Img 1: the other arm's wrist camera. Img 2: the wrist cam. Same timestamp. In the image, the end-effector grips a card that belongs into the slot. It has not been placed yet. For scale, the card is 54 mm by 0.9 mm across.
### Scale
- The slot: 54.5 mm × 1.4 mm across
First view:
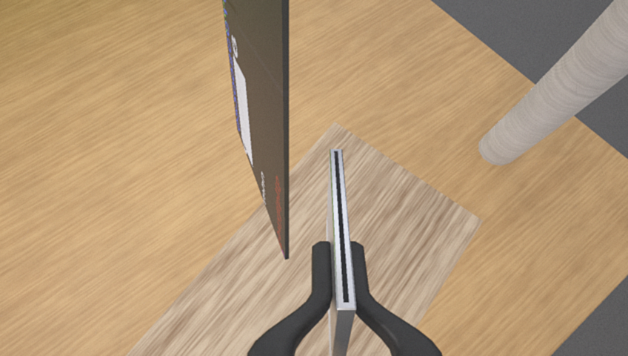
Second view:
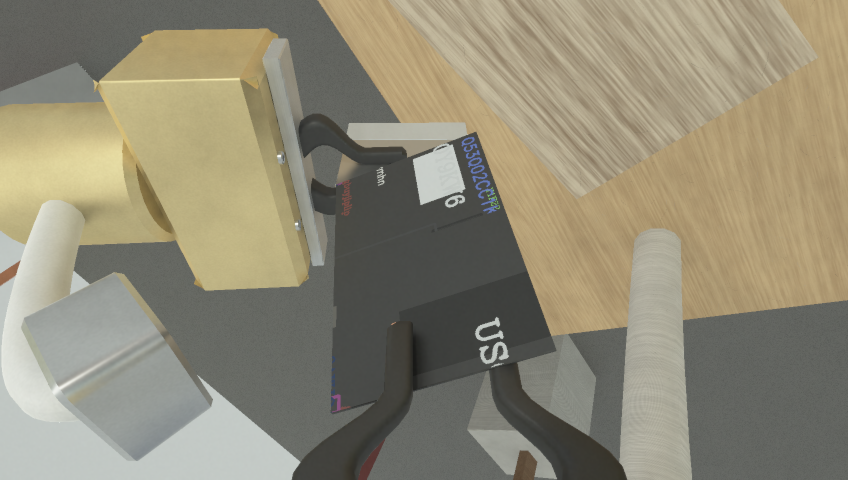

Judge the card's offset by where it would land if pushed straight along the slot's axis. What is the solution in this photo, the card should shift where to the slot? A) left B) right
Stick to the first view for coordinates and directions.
B

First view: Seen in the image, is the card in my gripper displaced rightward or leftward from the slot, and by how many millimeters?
Leftward, 22.6 mm

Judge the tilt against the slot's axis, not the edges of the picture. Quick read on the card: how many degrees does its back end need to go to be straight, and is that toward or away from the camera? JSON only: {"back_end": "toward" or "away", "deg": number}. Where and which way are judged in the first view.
{"back_end": "toward", "deg": 6}

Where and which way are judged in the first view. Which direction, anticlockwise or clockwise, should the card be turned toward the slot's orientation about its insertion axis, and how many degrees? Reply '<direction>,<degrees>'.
clockwise,20

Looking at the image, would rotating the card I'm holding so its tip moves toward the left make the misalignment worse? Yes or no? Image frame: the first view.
Yes

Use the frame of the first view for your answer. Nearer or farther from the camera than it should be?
farther

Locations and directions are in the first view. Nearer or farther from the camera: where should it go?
nearer

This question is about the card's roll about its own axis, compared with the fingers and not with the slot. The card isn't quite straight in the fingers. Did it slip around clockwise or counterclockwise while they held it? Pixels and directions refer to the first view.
It slipped around counterclockwise, 20 degrees.

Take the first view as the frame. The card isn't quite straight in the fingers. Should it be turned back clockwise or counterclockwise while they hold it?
It should be turned back clockwise, 20 degrees.

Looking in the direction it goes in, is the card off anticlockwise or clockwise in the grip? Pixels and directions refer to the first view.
anticlockwise
